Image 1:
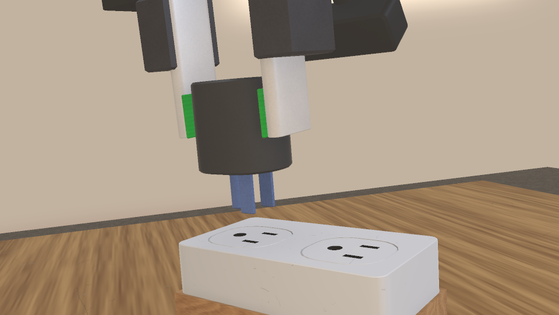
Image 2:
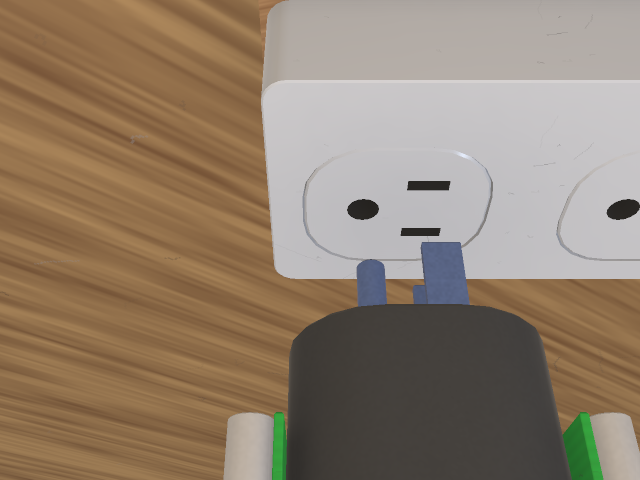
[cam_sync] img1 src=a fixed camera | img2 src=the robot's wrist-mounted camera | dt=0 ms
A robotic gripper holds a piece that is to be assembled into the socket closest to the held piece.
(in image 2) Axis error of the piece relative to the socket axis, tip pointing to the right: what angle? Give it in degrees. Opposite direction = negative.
0
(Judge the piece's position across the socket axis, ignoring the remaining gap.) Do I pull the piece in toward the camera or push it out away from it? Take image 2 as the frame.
Pull it in toward the camera, 0.9 mm.
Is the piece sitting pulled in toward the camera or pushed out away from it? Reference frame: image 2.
Pushed out away from the camera, 0.9 mm.
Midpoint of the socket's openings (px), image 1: [250, 236]
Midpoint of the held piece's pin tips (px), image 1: [248, 208]
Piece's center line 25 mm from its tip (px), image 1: [243, 148]
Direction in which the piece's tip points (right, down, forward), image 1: [0.08, 0.99, 0.13]
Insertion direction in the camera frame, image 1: [0.06, 0.99, 0.11]
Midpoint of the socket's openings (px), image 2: [395, 209]
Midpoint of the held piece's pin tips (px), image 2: [405, 265]
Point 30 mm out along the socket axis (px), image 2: [408, 358]
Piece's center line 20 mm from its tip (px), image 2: [414, 372]
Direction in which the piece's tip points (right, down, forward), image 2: [0.00, -0.80, 0.60]
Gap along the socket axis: 11.8 mm
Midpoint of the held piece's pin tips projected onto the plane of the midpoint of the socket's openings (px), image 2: [400, 212]
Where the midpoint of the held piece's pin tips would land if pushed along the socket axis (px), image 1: [250, 236]
